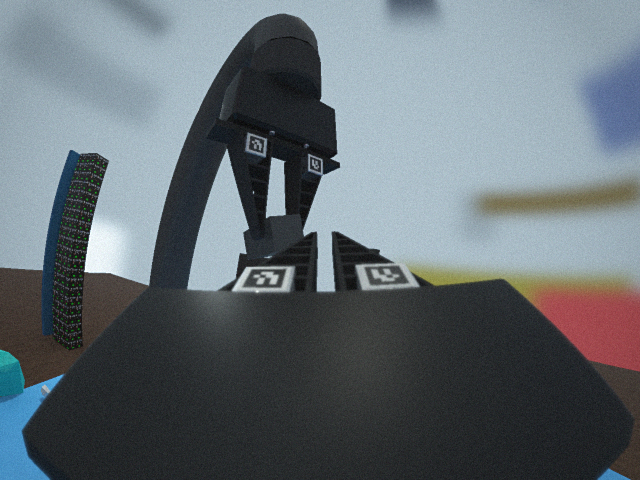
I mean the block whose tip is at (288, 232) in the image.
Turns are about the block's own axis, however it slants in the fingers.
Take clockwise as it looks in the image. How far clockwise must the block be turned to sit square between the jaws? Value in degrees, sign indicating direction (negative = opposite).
11.1
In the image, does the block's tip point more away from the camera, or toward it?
toward
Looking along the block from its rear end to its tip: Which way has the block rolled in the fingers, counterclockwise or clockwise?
clockwise
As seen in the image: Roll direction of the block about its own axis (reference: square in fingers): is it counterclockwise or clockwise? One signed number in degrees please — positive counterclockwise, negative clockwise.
11.1
